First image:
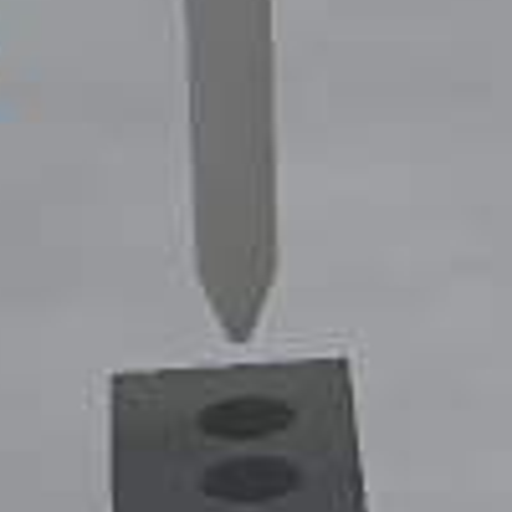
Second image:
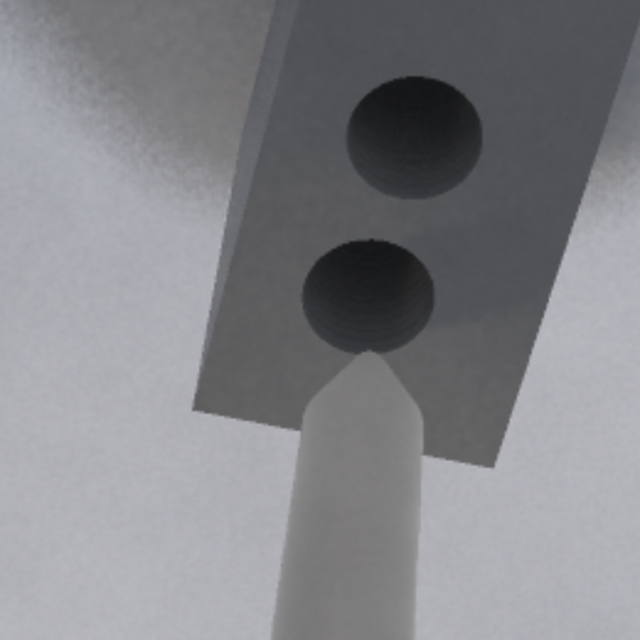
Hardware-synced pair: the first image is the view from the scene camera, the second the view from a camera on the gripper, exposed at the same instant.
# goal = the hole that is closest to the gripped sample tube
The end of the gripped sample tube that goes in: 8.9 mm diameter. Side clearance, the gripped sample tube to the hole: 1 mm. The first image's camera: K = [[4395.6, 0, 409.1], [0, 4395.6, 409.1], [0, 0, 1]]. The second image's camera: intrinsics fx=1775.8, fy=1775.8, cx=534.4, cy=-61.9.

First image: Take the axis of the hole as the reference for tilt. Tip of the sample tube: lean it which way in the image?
Right
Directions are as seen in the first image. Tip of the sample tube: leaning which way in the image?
Left
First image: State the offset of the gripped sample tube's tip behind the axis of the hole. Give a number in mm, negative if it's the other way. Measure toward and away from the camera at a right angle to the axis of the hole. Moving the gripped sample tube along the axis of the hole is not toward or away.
0.2
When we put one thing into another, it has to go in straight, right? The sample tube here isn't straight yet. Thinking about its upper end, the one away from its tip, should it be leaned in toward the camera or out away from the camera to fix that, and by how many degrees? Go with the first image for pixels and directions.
In toward the camera, 3 degrees.
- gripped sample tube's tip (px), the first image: (239, 339)
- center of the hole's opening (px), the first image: (246, 417)
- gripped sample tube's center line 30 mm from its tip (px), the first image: (230, 69)
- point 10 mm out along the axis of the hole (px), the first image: (240, 332)
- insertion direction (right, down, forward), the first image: [0.05, 0.90, 0.43]
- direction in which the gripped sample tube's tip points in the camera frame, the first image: [0.01, 0.92, 0.39]
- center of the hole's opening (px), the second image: (368, 297)
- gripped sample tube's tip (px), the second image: (369, 363)
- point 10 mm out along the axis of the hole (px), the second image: (367, 366)
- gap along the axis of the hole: 9.1 mm
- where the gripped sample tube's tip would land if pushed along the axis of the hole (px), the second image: (370, 300)
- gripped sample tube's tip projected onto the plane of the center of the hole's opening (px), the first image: (244, 417)
